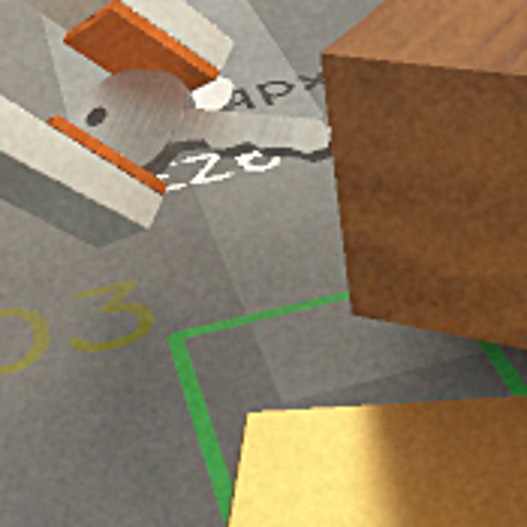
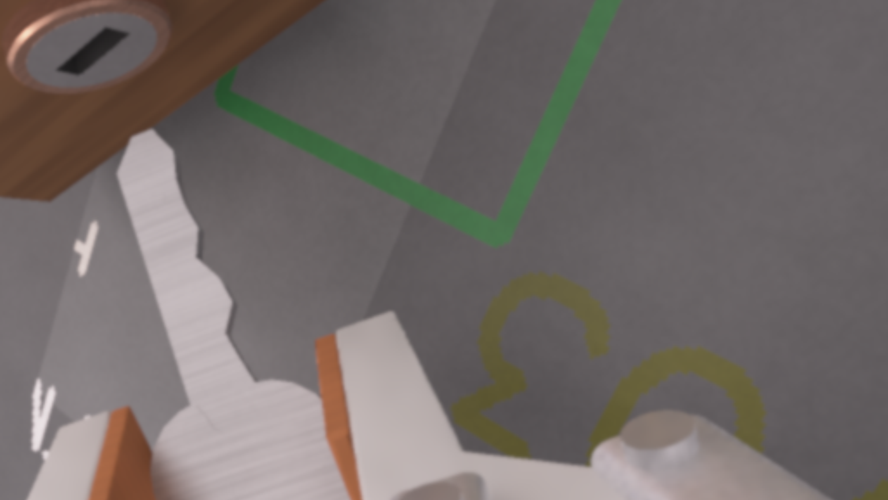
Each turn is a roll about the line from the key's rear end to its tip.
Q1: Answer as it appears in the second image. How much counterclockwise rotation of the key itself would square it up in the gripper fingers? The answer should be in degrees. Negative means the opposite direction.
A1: 0
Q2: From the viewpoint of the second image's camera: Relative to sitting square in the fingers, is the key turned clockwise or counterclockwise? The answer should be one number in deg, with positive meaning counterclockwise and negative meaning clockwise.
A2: 0
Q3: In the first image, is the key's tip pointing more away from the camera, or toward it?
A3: Toward
